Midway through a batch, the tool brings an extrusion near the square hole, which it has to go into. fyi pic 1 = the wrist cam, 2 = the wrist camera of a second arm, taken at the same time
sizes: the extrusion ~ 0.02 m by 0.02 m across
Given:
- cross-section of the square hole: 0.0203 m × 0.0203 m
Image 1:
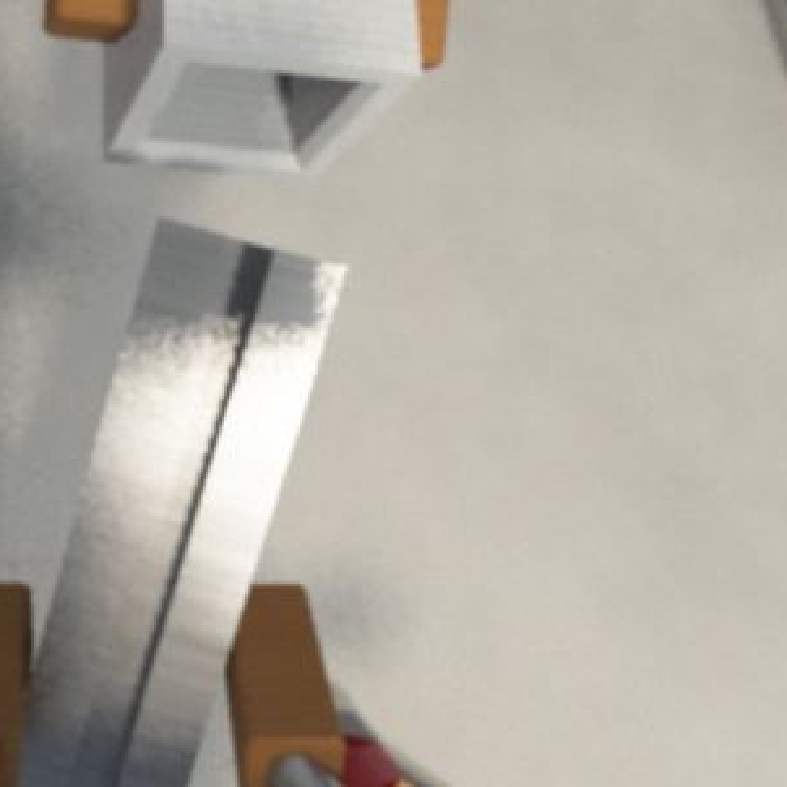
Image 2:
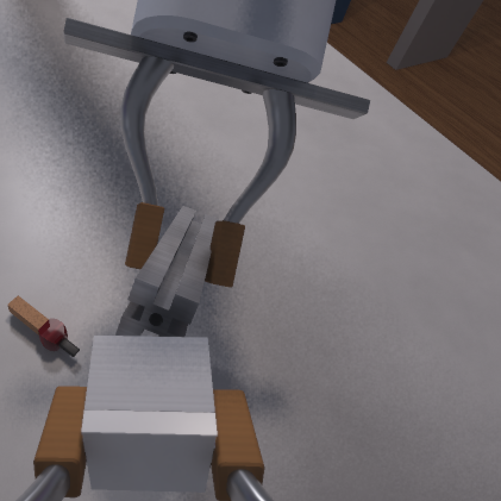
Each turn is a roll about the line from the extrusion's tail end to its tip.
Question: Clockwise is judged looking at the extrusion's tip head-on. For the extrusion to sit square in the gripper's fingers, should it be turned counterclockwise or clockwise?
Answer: Counterclockwise
